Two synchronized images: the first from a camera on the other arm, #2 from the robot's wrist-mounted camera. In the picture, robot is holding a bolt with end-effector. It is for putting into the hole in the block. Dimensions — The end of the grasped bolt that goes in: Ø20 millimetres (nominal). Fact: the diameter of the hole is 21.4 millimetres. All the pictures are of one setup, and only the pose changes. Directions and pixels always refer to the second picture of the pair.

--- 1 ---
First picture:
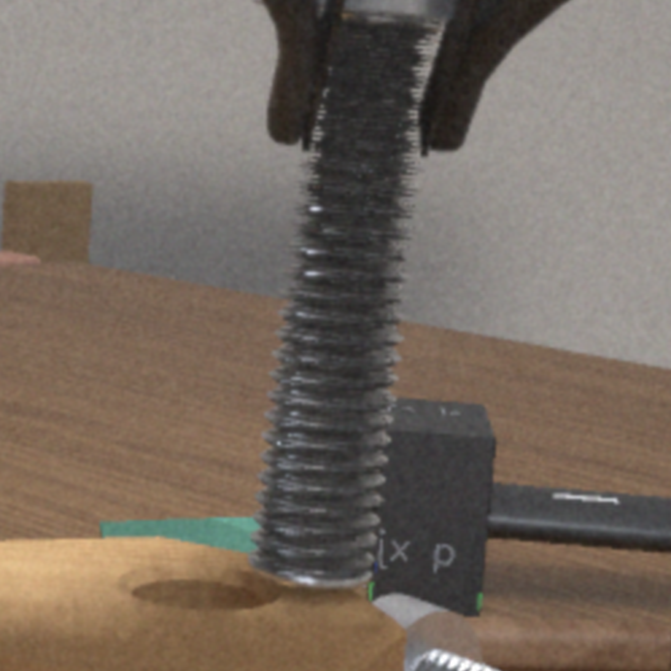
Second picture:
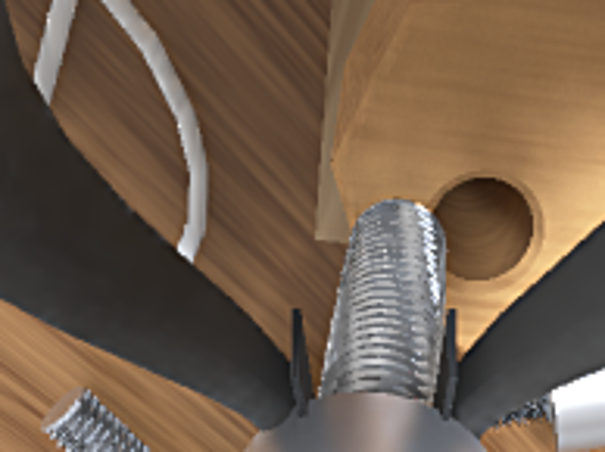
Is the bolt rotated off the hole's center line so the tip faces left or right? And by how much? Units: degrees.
3° right
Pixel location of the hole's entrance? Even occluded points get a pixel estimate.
(481, 235)
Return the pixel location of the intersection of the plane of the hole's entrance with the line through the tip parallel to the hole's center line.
(397, 240)

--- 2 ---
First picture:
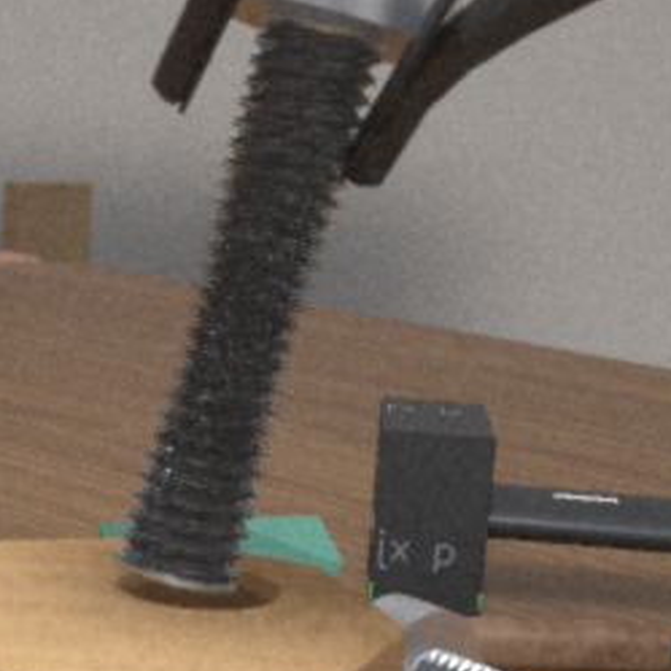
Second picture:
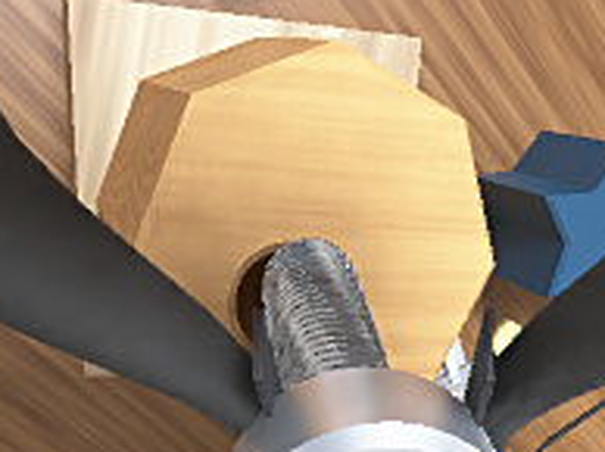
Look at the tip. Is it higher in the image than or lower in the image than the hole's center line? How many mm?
4.4 mm higher
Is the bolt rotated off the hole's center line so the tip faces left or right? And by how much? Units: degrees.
12° right
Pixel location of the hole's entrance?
(287, 305)
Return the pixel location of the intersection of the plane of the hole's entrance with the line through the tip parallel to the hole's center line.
(306, 282)

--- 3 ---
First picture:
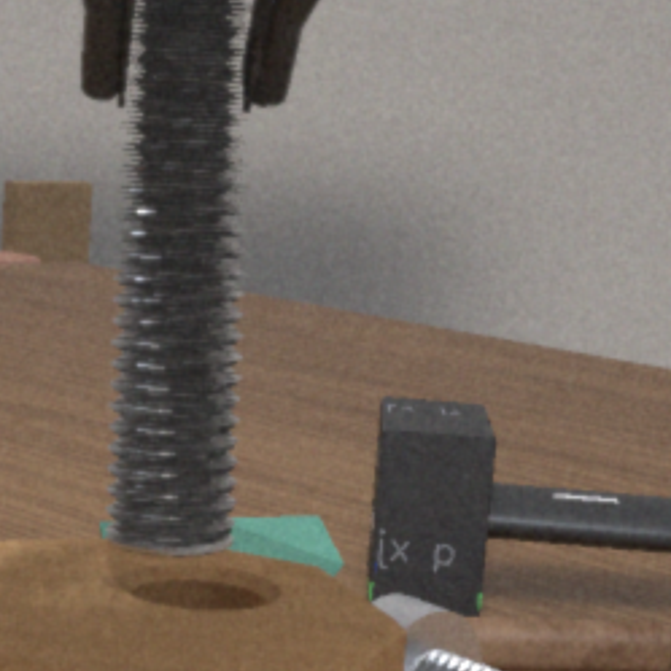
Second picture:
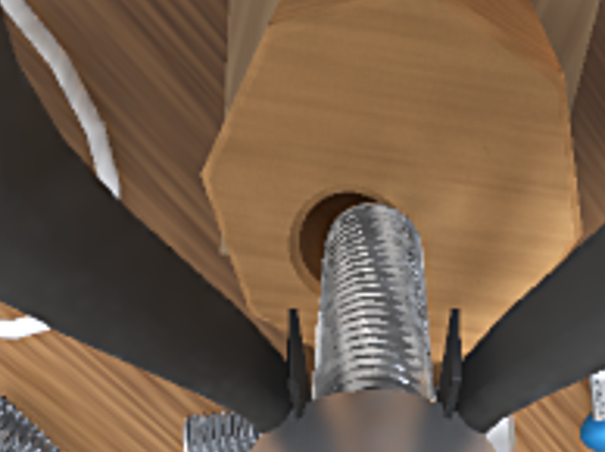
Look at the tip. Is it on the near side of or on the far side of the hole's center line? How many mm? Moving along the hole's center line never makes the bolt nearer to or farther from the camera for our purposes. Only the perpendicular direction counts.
3.1 mm to the near side
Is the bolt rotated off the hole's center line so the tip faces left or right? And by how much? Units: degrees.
2° left
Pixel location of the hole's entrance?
(348, 247)
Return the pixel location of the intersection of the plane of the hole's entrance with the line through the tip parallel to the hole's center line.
(374, 235)

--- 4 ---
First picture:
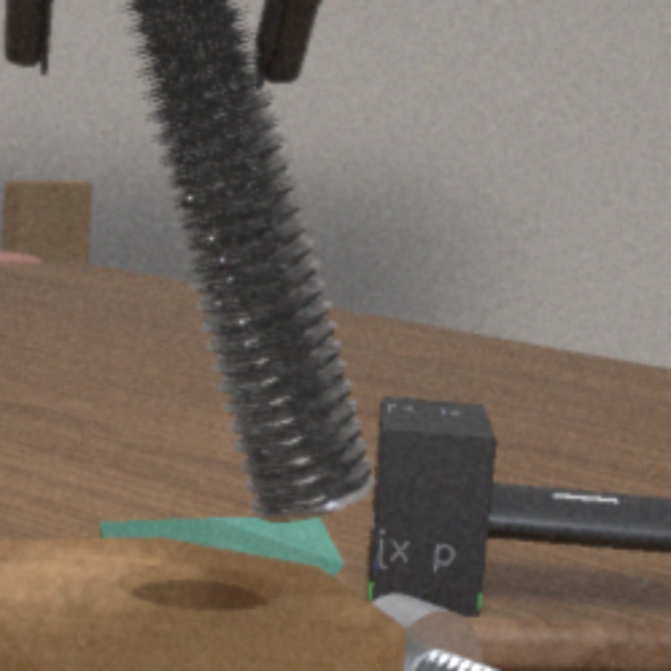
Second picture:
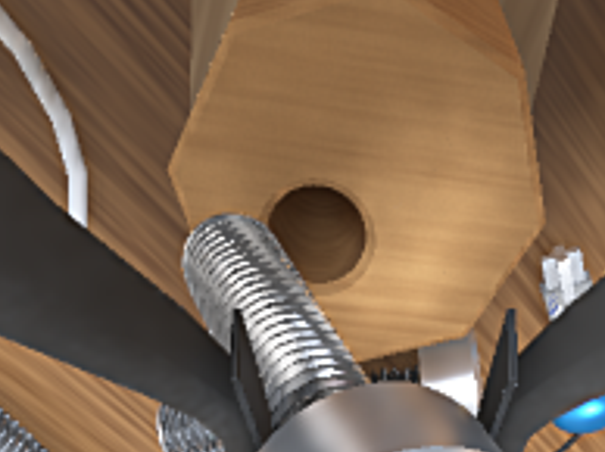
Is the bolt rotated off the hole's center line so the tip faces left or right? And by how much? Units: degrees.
18° left
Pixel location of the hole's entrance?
(316, 239)
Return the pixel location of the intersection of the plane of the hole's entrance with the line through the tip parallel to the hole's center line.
(237, 229)

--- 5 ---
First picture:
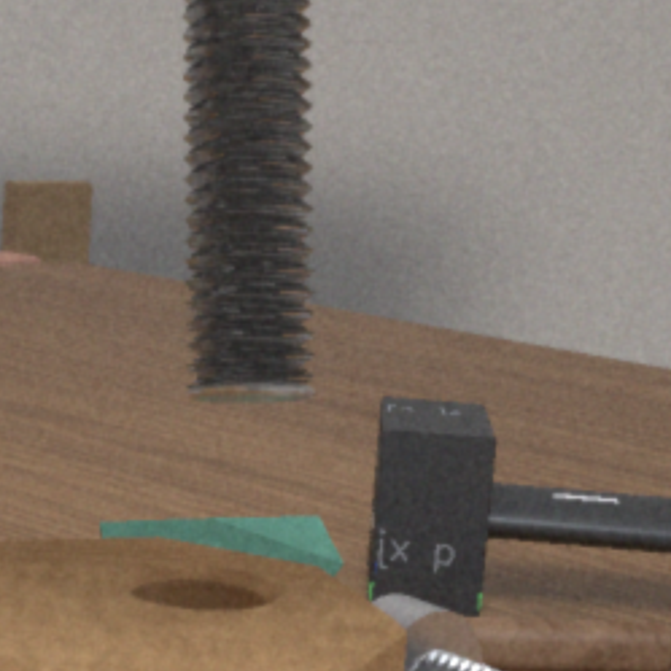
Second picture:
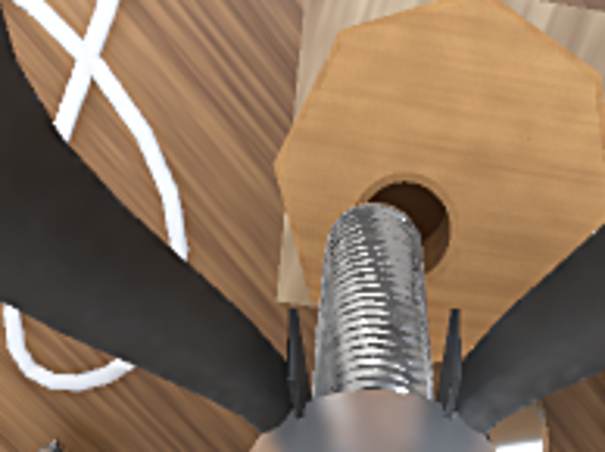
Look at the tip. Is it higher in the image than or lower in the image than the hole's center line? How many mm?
0.7 mm higher
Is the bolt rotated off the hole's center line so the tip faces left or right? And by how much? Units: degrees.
3° left
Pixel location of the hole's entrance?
(404, 233)
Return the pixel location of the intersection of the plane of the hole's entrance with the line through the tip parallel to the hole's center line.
(379, 229)
